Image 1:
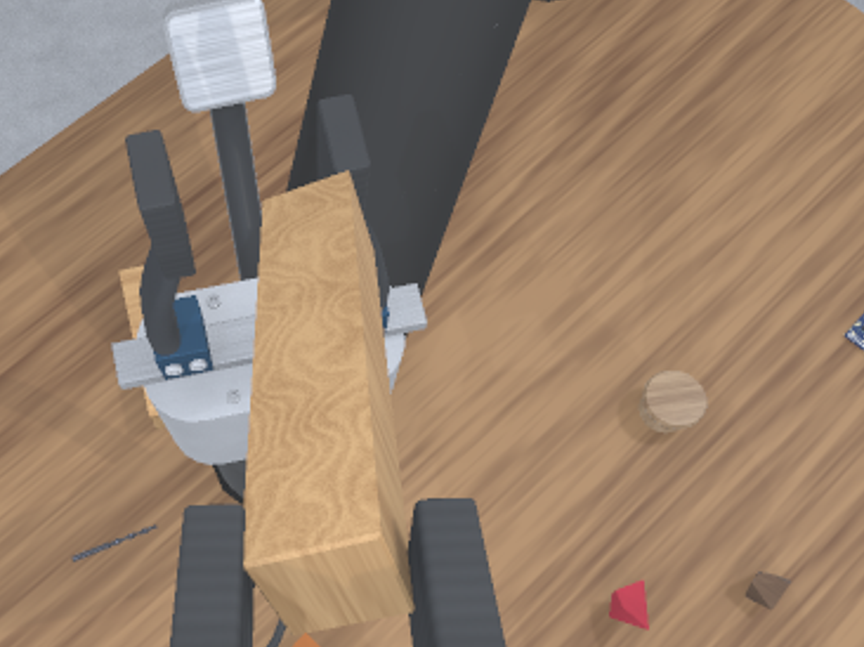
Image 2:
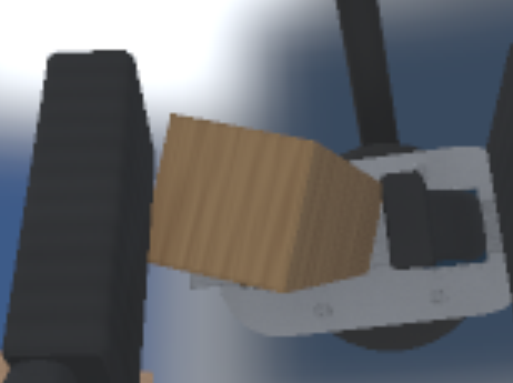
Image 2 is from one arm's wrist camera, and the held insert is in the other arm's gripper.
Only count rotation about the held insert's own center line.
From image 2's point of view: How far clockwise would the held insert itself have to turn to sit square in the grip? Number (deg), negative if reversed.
-19
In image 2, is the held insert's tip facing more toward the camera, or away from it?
Toward
